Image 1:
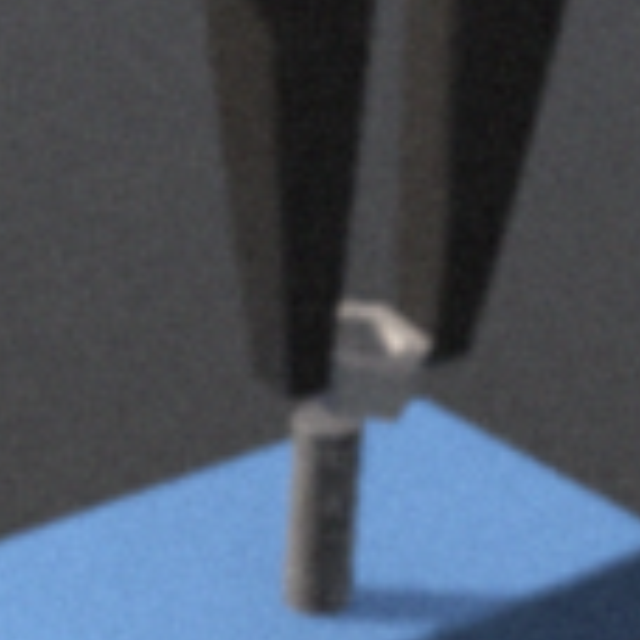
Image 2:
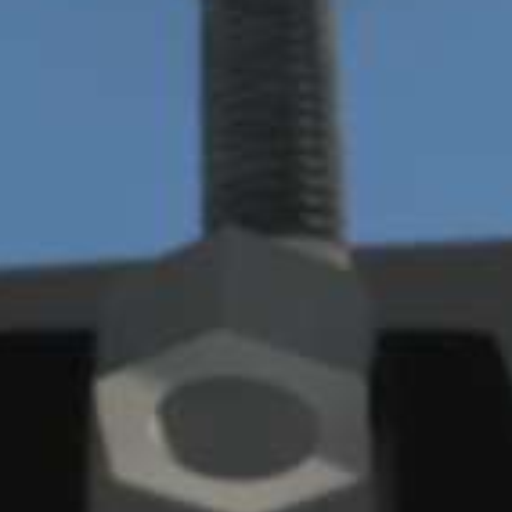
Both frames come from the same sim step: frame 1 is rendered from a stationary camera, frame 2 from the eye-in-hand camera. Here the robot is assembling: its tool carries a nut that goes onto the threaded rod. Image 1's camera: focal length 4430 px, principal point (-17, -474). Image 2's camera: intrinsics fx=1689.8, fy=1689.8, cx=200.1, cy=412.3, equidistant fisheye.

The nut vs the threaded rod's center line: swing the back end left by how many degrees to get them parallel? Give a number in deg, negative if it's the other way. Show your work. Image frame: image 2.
Leading end at (241, 325)
10 mm back along its center line: (233, 450)
If it were straight, that would be at (243, 465)
The difference has a component of 9.4 px left
At about 16.71 px/mm, that's 9.4 / 16.71 = 0.6 mm
Its back end leans asin(0.6 / 10) = 3° that way, so its leading end points right
So: -3

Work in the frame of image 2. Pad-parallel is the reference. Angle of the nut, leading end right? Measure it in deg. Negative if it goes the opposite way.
4

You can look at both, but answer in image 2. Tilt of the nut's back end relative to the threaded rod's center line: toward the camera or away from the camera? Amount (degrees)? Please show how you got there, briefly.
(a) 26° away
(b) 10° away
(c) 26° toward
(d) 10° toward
If it were straight, the nut would be seen about 58° from end-on
It's seen about 48° from end-on
Its back end leans 58 - 48 = 10° toward the camera, so its leading end points away from the camera
So: d

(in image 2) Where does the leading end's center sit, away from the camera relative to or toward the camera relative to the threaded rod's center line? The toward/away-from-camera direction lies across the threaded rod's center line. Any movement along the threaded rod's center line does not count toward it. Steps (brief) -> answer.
Image 2: leading end at (241, 325), threaded rod at (275, 277)
Image 1: leading end at (352, 388), threaded rod at (329, 417)
Let g be the gap along the axis, d the offset away from image 2's camera, and s the offset to the right in image 2
s ≈ -2.3 mm
In image 2 it looks 3.0 mm out along the axis: 0.83 g + 0.56 d + 0.01 s = 3.0
In image 1 it looks 2.8 mm across the axis (right is positive): -0.65 d - 0.76 s = 2.8
Solving: g = 4.7 mm, d = -1.6 mm
So: toward
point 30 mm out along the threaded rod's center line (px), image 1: (344, 219)
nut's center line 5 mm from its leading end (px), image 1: (360, 357)
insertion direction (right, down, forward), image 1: [-0.04, 0.96, 0.27]
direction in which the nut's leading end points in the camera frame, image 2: [0.06, -0.78, 0.62]
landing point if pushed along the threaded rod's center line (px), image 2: (240, 263)
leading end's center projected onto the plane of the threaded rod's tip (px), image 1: (350, 418)
